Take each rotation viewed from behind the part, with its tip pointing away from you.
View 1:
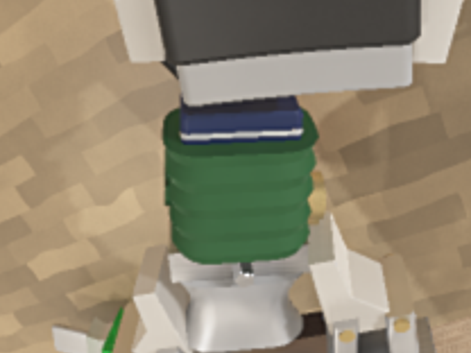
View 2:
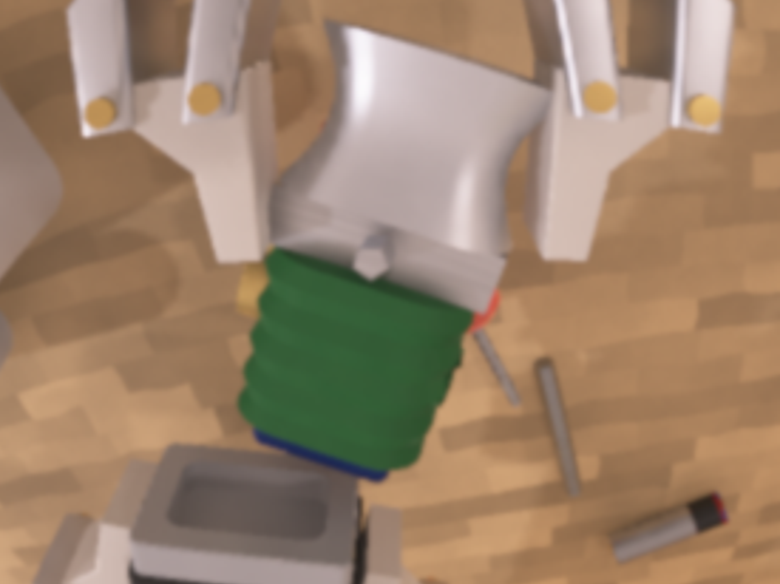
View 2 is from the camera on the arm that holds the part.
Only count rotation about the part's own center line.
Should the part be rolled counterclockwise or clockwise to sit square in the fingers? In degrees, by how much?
10 deg counterclockwise
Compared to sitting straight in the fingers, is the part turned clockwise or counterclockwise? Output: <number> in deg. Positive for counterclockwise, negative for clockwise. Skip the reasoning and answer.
-10
